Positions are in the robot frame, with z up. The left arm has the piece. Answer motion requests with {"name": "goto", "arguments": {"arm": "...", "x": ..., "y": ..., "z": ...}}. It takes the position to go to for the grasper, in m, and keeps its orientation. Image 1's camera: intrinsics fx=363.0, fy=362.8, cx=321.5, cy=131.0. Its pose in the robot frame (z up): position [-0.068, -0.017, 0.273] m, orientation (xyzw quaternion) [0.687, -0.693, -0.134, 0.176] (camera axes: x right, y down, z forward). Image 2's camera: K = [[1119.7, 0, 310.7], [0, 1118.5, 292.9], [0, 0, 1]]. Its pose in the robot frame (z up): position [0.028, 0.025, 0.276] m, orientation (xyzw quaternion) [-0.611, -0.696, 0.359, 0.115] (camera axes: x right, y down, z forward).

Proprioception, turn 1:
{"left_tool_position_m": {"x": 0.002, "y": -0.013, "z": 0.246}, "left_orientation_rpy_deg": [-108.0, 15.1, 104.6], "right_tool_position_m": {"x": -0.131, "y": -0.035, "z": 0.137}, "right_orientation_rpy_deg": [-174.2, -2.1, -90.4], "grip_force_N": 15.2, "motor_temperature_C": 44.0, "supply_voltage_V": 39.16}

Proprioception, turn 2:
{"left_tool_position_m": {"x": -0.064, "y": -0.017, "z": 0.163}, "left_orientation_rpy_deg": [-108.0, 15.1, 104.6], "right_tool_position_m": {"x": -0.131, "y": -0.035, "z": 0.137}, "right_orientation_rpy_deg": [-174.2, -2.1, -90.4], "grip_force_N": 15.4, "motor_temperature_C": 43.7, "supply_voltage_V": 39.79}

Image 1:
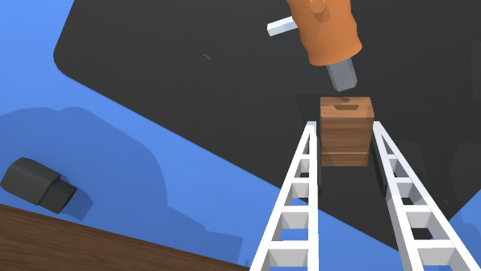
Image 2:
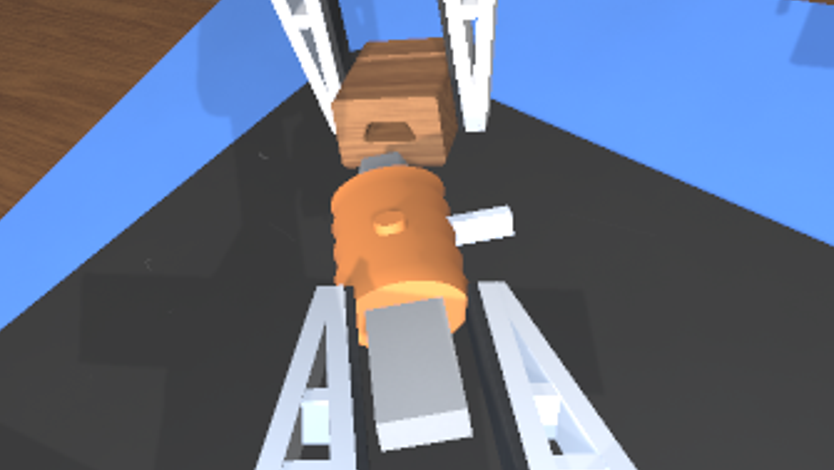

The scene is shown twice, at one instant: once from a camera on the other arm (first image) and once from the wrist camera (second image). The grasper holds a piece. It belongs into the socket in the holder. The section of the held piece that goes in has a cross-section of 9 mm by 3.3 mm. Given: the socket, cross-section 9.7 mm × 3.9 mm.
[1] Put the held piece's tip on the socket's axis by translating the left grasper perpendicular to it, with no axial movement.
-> {"name": "goto", "arguments": {"arm": "left", "x": -0.064, "y": -0.017, "z": 0.165}}

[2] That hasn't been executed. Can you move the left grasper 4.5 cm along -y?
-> {"name": "goto", "arguments": {"arm": "left", "x": -0.064, "y": -0.062, "z": 0.163}}

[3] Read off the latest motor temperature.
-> 43.7 C
